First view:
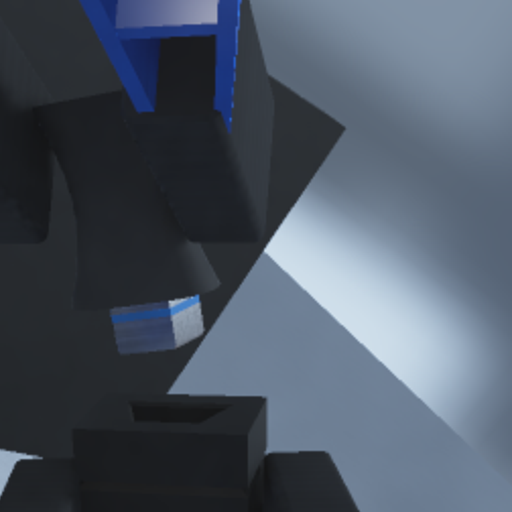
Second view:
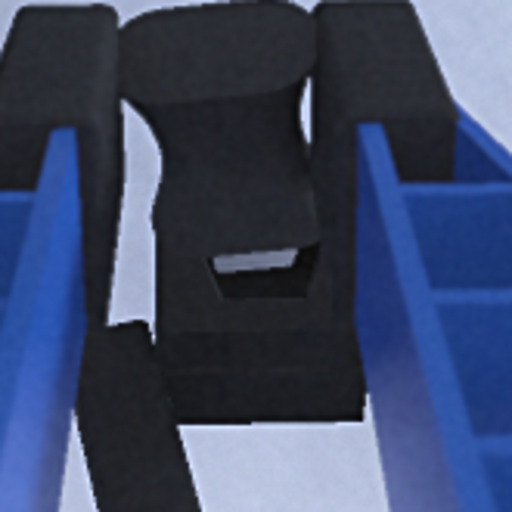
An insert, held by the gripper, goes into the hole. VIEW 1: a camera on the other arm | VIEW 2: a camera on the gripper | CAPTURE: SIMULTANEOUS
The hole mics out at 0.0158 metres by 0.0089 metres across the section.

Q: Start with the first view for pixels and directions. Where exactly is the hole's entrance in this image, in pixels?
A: [172, 412]
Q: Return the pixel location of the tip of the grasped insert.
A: [154, 345]
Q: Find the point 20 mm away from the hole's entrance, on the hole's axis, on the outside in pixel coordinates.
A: [167, 279]
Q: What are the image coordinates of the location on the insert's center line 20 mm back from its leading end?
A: [128, 203]
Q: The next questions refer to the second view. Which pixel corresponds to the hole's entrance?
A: [262, 265]
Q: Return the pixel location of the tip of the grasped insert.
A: [254, 243]
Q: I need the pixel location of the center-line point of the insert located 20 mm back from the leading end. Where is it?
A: [230, 137]
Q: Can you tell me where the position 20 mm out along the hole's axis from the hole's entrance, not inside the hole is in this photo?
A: [263, 164]
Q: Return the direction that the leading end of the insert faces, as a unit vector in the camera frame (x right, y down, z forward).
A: [0.14, 0.59, 0.79]
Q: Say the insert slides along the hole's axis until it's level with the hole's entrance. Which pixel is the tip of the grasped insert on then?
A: [253, 299]
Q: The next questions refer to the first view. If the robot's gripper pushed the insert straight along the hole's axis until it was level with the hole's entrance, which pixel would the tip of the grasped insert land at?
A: [157, 421]
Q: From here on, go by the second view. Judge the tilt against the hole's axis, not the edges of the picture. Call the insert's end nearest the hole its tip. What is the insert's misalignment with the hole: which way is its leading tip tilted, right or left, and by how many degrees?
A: Right, 8 degrees
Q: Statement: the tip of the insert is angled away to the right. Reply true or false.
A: true
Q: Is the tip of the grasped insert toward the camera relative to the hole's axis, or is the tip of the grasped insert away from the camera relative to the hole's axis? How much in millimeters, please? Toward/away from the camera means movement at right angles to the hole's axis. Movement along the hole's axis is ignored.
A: 5.0 mm toward
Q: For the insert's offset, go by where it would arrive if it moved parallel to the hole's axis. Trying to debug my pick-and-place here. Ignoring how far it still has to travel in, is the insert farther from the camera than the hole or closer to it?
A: Closer
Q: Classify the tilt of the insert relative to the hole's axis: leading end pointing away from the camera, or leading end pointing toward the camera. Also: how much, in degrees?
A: 1° away
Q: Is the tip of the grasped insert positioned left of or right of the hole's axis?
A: Left
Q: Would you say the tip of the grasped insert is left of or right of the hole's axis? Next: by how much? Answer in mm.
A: 1.0 mm left
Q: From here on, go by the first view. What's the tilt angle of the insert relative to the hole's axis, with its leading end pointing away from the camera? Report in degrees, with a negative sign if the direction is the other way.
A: -1
